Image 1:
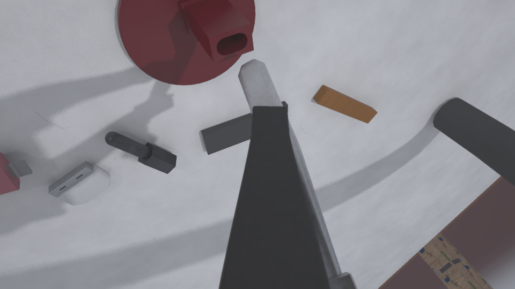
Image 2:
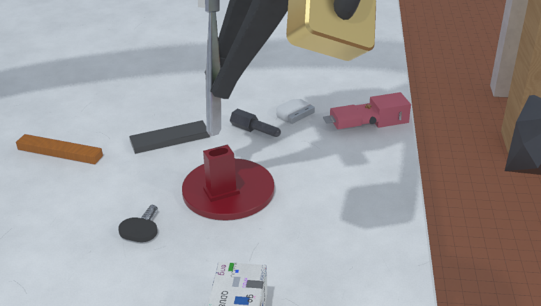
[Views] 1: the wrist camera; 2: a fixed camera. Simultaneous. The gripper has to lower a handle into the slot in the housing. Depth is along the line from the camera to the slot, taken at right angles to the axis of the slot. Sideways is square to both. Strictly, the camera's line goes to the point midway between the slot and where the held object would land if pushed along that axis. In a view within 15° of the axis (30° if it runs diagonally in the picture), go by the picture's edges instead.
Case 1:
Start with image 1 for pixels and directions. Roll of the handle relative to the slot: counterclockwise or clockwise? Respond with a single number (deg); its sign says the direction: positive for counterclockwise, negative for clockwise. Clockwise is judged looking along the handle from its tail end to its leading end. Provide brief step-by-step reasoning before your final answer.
Across its leading end, its midline runs from [241, 68] to [256, 60]
Matched to the slot, that would run from [240, 66] to [257, 62]
So it's rolled about 23° counterclockwise
Answer: +23
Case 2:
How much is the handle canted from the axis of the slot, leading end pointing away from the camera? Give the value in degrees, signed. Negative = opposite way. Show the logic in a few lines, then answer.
If it were straight, the handle would be seen about 40° from end-on
It's seen about 50° from end-on
Its tail end leans 50 - 40 = 10° farther from the camera, so its leading end points closer to the camera
Answer: -10
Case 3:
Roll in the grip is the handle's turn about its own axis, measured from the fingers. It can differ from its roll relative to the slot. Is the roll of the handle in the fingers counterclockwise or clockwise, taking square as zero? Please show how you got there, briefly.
Across its leading end, its midline runs from [241, 68] to [256, 60]
Square in the fingers, that would run from [240, 65] to [257, 63]
So it's rolled about 30° counterclockwise
Answer: counterclockwise
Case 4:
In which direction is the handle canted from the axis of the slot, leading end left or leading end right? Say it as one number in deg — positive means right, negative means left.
+14
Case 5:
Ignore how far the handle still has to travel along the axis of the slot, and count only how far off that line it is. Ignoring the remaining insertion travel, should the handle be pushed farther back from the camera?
No.
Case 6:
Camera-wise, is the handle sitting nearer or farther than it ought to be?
farther
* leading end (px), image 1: [249, 64]
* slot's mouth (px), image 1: [232, 44]
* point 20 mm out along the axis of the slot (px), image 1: [249, 65]
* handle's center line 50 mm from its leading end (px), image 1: [287, 160]
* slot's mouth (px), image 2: [218, 152]
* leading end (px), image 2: [214, 134]
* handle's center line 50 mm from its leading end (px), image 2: [213, 71]
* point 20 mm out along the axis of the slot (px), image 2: [216, 130]
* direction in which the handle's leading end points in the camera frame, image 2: [-0.01, 0.95, 0.32]
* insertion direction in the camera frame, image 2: [0.02, 0.82, 0.57]
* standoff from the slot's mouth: 14.9 mm
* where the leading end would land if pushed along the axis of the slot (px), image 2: [215, 150]
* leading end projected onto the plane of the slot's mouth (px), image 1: [236, 48]
